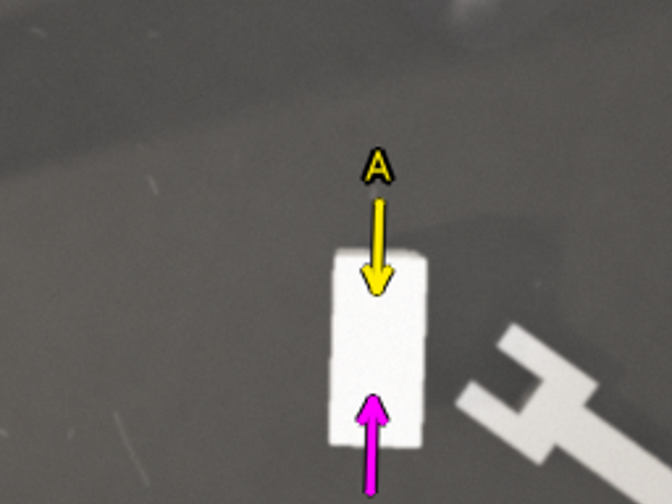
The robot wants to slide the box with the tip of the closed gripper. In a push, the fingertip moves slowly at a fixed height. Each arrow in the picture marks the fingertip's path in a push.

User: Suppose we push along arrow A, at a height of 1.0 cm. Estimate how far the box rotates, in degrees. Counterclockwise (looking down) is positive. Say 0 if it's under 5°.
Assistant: 0
